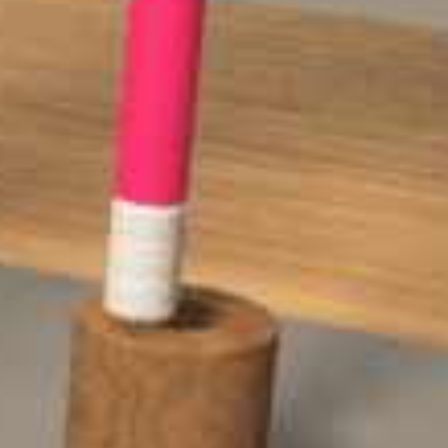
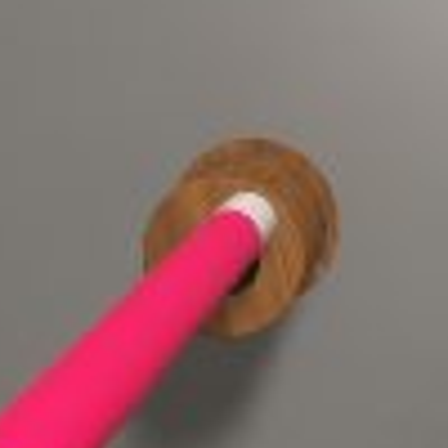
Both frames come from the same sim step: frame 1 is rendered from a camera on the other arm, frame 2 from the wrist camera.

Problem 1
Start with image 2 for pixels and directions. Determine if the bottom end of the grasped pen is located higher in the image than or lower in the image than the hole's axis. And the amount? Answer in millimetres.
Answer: Higher, 6 mm
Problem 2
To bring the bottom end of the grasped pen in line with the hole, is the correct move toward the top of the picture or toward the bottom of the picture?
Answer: Down
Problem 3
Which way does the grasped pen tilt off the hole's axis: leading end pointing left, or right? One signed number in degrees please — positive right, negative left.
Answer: 0
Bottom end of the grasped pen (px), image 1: [139, 315]
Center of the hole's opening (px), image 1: [177, 314]
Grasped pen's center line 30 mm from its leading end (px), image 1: [161, 63]
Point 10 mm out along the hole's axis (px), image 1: [185, 234]
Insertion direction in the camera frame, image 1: [-0.07, 0.95, 0.29]
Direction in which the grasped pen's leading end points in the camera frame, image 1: [-0.07, 0.95, 0.29]
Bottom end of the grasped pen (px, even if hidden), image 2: [248, 219]
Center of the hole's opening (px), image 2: [222, 258]
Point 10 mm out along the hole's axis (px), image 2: [209, 272]
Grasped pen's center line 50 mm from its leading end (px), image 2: [179, 294]
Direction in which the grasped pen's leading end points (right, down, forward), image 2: [0.00, 0.00, 1.00]
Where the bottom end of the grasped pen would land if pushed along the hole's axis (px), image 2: [250, 218]
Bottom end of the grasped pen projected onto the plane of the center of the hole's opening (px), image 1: [138, 328]
